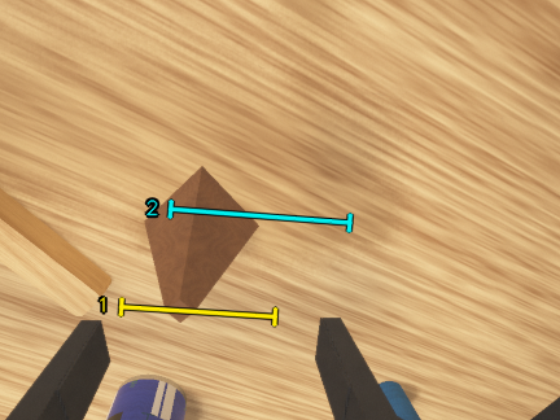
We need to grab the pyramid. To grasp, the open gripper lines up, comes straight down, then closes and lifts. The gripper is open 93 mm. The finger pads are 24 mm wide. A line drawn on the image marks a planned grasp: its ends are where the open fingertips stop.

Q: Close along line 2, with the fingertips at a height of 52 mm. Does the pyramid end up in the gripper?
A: No.
